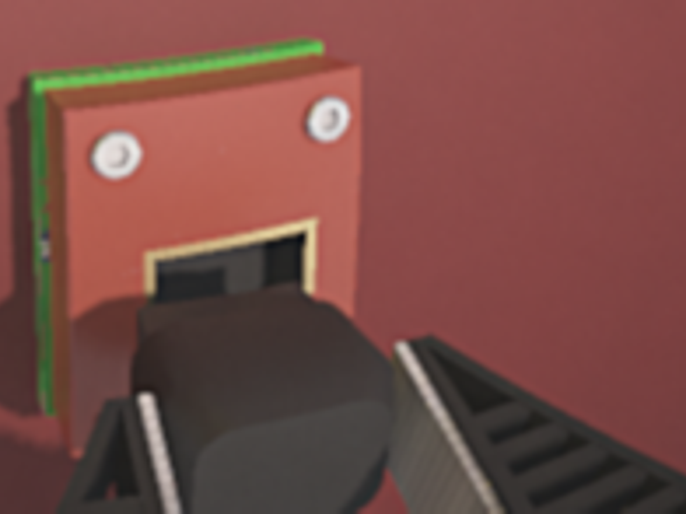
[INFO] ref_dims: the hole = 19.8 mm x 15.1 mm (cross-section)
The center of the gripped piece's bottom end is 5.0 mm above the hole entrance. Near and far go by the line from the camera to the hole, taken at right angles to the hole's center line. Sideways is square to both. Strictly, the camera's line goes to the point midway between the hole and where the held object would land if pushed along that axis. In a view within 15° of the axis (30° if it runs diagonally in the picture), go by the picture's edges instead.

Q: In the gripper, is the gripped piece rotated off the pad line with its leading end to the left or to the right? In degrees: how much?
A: 0°

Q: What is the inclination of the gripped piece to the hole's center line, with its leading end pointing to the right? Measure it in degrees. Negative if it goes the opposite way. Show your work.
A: Leading end at (217, 345)
20 mm back along its center line: (268, 434)
If it were straight, that would be at (286, 429)
The difference has a component of 16.6 px to the left
At about 10.35 px/mm, that's 16.6 / 10.35 = 1.6 mm
Its back end leans asin(1.6 / 20) = 5° that way, so its leading end points to the right
So: +5

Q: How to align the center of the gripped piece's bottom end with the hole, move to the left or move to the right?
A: right

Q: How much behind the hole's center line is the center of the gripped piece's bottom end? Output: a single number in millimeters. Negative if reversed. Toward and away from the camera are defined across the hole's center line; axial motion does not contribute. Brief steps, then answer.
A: Leading end at (217, 345), hole at (231, 297)
Gap along the axis ≈ 5.0 mm
Pushed straight in, it lands at (203, 328)
Its miss has a component of 6.7 px away from the viewer
Scale that way ≈ 6.25 px/mm
Offset = 6.7 / 6.25 = 1.1 mm
So: +1.1
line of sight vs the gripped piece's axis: 34°
